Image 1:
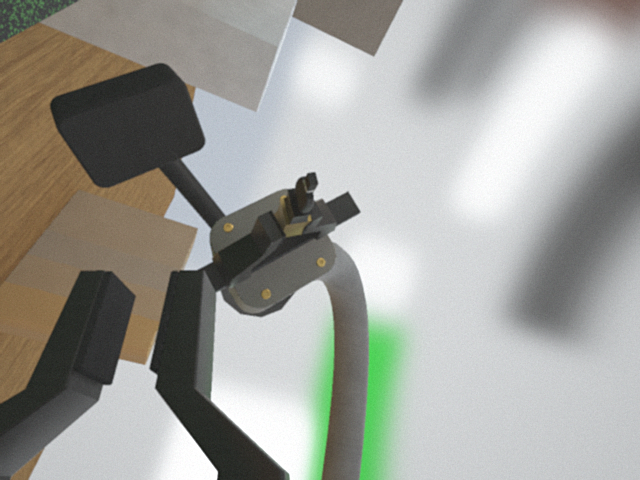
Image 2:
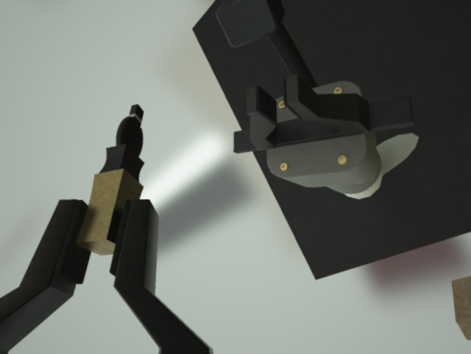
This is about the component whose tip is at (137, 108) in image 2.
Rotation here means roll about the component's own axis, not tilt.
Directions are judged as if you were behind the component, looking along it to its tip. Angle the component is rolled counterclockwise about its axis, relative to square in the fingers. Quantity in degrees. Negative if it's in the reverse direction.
17

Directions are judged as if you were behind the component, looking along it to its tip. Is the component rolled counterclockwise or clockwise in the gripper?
counterclockwise

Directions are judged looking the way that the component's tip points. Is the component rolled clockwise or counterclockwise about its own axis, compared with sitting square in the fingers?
counterclockwise

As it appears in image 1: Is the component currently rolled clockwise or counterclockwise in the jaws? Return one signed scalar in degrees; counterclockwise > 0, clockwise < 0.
-17
